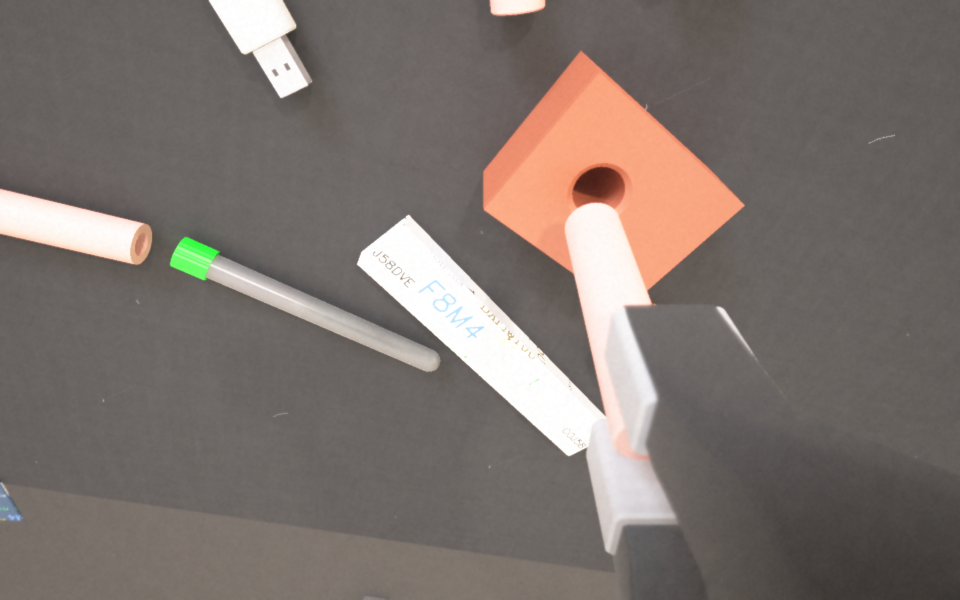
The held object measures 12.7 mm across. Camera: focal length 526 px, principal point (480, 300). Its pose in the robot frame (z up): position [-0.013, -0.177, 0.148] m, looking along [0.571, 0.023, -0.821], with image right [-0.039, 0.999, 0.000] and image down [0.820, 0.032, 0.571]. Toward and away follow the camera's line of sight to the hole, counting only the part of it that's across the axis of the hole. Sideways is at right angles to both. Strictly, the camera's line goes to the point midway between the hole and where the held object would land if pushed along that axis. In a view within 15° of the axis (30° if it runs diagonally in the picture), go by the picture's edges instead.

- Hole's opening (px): (599, 194)
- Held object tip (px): (592, 227)
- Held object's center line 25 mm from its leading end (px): (613, 297)
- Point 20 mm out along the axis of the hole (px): (616, 231)
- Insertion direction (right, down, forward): [0.00, -0.57, 0.82]
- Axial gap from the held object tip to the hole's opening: 12.0 mm
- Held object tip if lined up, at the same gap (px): (609, 215)
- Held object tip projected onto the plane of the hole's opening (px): (583, 205)

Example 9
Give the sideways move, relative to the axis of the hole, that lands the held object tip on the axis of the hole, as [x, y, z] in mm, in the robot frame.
[-3.0, 3.5, 0.0]

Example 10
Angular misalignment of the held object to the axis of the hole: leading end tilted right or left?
Right

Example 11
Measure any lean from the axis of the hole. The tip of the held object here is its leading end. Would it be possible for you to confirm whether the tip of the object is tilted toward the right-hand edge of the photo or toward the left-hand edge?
It is tilted toward the right-hand edge.

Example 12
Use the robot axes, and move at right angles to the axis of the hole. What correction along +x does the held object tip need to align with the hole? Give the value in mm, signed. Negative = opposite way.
-3.0

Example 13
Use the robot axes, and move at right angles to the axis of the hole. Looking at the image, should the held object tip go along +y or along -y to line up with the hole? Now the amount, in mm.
+y, 3.5 mm

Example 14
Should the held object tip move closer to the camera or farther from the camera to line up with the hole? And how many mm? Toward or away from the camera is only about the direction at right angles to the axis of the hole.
Closer, 0.9 mm

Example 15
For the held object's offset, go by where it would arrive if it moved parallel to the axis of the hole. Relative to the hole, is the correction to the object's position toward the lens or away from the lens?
Toward the lens

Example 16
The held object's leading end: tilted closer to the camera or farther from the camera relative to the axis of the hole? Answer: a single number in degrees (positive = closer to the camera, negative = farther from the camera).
6

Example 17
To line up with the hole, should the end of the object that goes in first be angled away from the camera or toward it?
away

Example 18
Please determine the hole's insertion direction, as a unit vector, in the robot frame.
[0.00, 0.00, -1.00]
